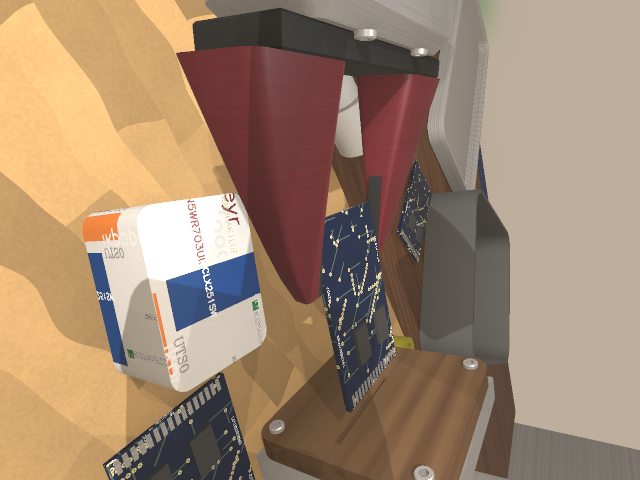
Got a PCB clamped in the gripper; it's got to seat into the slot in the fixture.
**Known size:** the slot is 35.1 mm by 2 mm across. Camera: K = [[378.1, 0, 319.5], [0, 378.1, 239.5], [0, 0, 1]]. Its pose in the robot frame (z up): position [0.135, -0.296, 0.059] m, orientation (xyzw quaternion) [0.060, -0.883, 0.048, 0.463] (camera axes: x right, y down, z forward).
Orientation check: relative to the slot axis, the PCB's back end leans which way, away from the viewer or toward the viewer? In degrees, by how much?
Away, 2°
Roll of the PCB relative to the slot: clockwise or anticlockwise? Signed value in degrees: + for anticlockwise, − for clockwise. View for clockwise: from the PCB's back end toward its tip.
0
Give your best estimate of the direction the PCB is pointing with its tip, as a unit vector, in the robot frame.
[-0.39, 0.92, 0.04]
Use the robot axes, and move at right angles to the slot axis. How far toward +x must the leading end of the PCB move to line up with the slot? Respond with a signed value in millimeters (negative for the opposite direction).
+3
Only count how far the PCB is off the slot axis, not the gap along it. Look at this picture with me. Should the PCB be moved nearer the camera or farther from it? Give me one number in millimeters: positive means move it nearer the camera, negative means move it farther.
+1 mm
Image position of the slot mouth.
(363, 406)
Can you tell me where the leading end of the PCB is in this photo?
(373, 380)
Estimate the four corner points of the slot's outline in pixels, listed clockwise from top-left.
(382, 376), (387, 376), (340, 444), (334, 442)
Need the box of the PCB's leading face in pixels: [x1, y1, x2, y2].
[346, 354, 396, 413]
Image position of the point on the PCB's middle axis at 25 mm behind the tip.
(360, 309)
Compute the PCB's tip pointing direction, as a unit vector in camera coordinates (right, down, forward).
[0.20, 0.97, 0.17]
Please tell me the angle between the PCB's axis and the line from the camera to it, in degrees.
59°
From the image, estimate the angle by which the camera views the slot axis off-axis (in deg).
53°
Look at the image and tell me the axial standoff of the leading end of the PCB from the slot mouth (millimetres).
8 mm
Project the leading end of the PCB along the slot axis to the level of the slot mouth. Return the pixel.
(377, 402)
